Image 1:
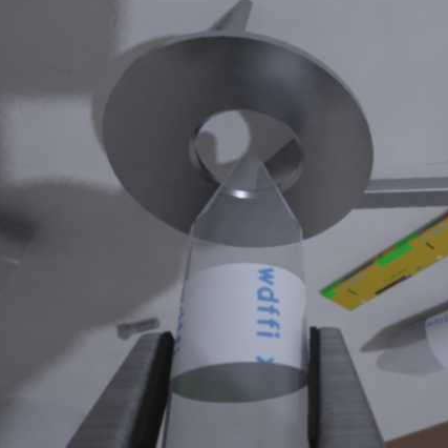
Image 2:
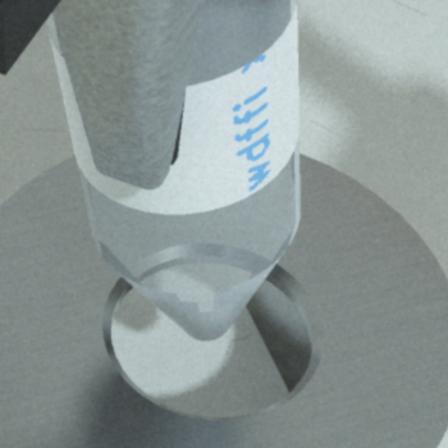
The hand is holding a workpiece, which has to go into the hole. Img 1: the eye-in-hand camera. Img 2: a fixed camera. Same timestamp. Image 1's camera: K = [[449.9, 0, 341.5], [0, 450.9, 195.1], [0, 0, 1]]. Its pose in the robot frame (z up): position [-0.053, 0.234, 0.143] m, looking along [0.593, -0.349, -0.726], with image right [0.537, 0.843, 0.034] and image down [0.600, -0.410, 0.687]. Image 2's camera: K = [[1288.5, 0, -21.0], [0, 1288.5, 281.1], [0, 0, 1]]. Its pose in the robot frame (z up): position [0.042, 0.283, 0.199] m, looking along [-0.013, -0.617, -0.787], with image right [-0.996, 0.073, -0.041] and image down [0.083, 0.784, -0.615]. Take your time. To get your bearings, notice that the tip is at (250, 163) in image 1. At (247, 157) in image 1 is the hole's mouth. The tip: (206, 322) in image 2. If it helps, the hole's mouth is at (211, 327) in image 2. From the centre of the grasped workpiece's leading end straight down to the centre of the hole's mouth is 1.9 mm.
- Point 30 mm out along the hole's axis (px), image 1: (233, 233)
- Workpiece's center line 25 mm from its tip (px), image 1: (247, 235)
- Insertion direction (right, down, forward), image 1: [-0.03, -0.69, 0.73]
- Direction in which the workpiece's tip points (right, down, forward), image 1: [-0.10, -0.79, 0.61]
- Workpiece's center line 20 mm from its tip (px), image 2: (196, 237)
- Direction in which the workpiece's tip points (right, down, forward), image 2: [0.20, 0.62, 0.76]
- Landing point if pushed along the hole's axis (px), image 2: (205, 329)
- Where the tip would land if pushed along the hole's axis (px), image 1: (251, 159)
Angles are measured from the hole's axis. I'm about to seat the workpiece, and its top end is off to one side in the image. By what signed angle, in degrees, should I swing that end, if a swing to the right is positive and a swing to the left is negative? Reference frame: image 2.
9°
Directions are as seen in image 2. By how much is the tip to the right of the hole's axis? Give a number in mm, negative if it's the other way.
-0.9
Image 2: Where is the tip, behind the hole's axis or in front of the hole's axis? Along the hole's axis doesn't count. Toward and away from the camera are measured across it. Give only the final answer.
In front
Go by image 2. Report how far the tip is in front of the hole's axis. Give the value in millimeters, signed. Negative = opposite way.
0.6
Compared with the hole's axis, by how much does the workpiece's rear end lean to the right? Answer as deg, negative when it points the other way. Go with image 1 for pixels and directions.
6
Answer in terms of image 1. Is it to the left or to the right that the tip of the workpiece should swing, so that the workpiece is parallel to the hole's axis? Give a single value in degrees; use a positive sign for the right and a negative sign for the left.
6
